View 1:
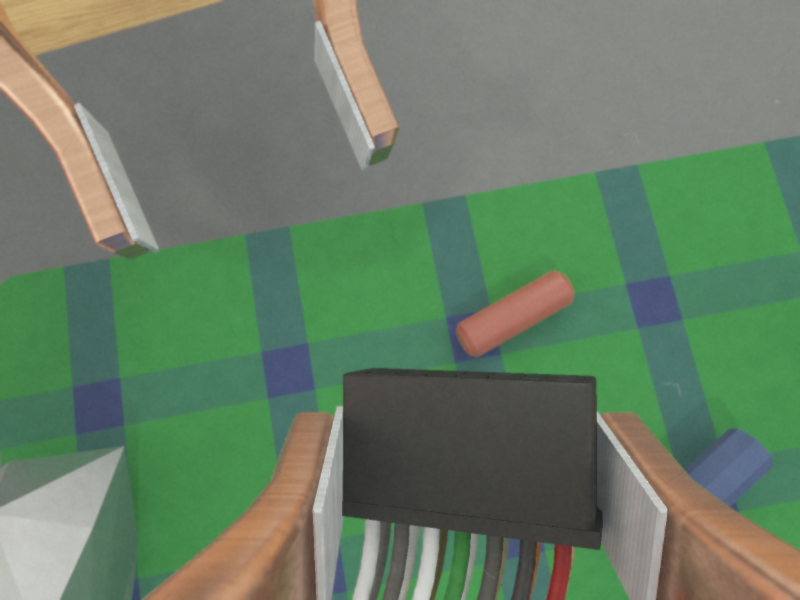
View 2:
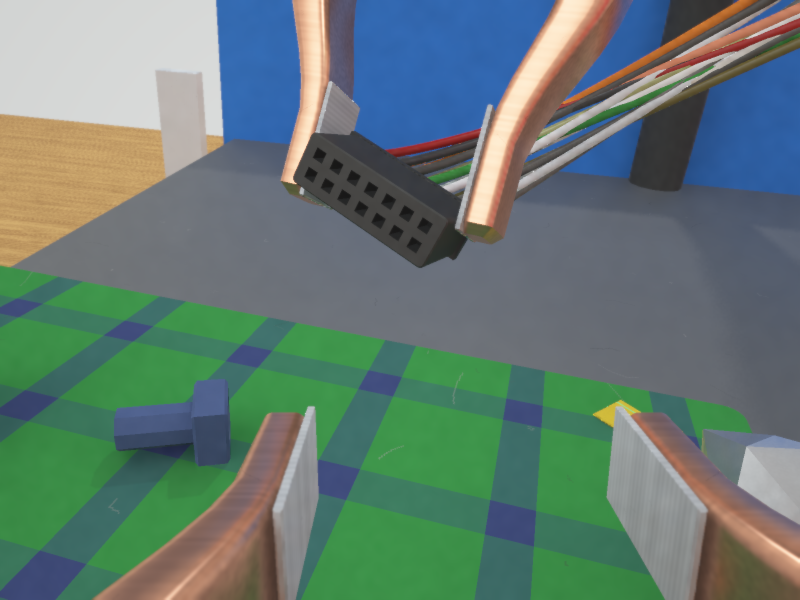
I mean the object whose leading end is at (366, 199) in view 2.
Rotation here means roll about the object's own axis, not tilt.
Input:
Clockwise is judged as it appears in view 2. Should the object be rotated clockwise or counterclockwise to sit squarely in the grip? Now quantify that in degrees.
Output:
Counterclockwise, 20 degrees
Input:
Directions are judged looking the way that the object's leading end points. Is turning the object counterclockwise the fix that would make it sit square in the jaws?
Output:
No
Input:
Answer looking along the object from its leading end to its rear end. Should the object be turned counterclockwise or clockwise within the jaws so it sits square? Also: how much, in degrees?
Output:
Counterclockwise, 20 degrees
